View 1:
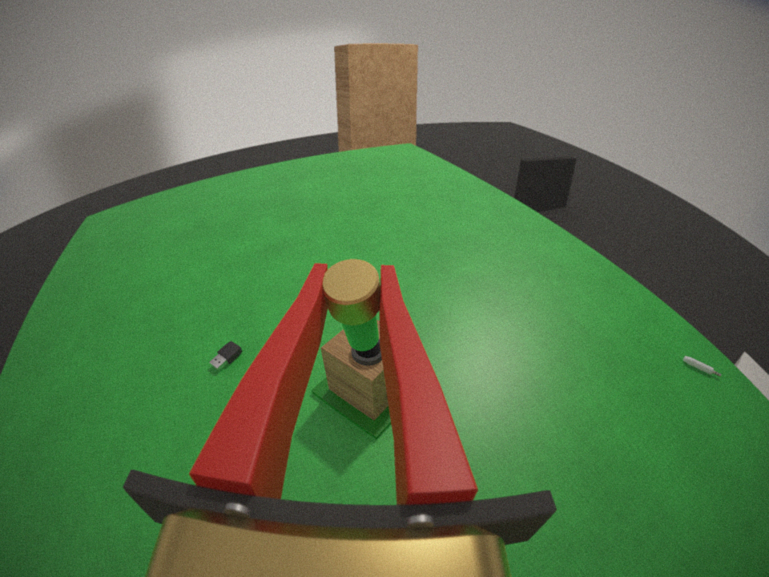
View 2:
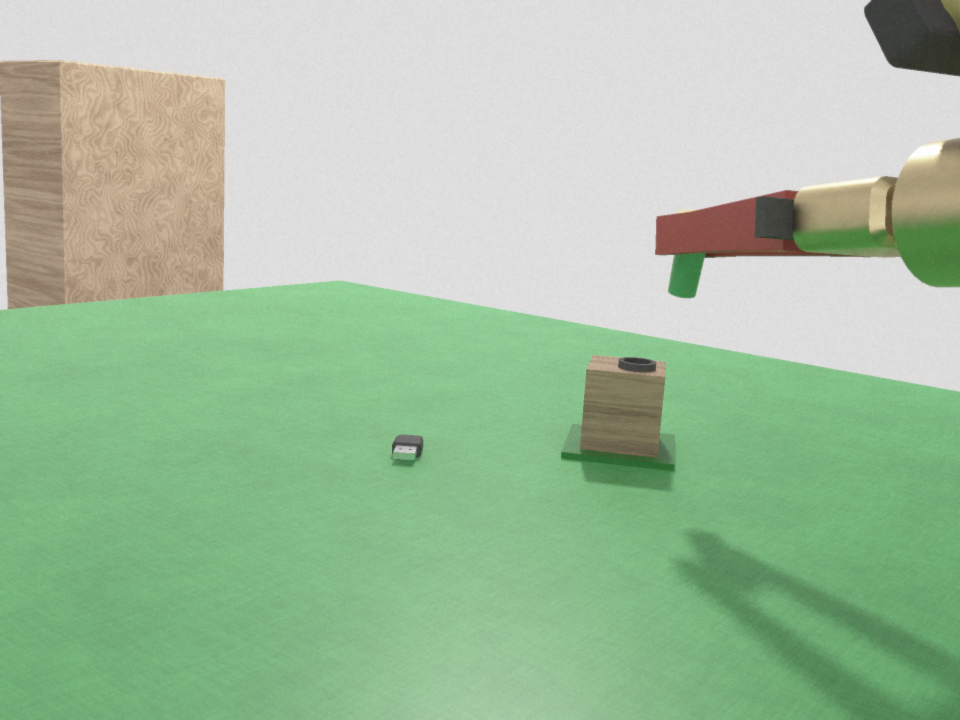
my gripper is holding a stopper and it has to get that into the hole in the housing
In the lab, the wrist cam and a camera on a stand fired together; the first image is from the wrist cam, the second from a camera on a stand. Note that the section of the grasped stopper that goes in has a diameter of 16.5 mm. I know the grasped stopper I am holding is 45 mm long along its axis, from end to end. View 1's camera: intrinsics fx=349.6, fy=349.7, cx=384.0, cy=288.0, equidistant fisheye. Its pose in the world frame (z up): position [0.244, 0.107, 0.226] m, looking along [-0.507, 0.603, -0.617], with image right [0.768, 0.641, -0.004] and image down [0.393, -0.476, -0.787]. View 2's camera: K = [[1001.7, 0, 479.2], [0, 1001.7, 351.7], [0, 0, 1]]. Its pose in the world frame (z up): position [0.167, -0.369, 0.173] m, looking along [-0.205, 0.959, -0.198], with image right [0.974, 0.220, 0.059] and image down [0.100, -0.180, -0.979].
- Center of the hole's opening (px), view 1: [368, 348]
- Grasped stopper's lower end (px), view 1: [363, 337]
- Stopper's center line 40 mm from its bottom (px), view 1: [350, 286]
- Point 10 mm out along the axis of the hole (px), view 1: [367, 337]
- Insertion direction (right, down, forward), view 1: [0.00, 0.79, 0.62]
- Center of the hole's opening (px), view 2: [637, 360]
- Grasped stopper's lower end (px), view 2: [681, 292]
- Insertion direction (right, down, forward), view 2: [-0.06, 0.98, 0.20]
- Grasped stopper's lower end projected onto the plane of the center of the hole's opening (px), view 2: [673, 373]
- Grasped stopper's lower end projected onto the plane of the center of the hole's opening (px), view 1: [366, 390]

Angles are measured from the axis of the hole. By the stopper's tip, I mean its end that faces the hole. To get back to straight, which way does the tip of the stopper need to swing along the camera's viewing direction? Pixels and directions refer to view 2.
Toward the camera

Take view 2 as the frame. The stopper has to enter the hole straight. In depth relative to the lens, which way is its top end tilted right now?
Toward the lens

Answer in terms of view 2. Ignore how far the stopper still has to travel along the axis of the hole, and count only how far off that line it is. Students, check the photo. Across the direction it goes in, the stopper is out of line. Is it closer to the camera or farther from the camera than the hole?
Closer

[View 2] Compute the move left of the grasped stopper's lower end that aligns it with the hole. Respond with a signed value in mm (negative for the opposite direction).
+21.1
